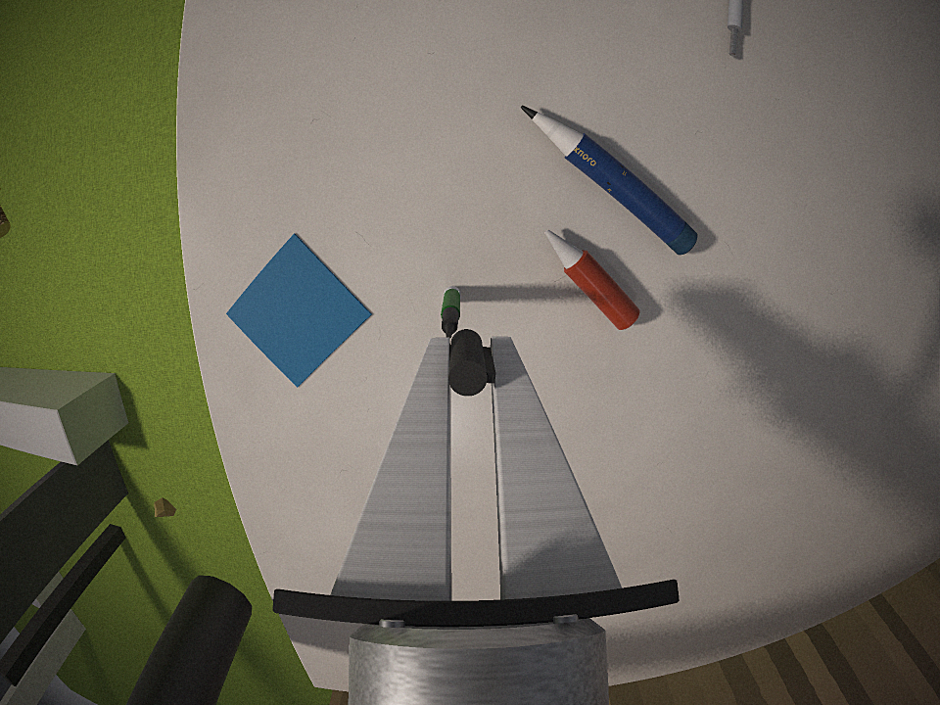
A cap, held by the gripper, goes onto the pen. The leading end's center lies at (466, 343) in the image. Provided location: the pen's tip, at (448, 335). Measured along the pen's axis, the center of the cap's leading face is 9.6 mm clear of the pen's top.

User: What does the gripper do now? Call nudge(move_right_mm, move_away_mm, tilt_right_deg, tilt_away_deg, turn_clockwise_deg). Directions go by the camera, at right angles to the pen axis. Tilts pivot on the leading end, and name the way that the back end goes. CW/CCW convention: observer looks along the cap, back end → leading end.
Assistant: nudge(-5.9, 0.5, 0, 0, 0)
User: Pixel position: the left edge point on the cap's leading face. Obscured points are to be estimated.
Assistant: (450, 343)
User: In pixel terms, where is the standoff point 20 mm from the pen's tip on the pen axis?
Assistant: (447, 355)
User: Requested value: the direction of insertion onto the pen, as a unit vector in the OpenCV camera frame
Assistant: [0.00, -0.31, 0.95]
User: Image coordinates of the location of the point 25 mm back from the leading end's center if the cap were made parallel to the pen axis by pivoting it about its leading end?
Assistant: (467, 373)
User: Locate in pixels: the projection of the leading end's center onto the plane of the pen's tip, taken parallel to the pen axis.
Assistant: (466, 334)
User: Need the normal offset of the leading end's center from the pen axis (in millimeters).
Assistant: 5.9 mm
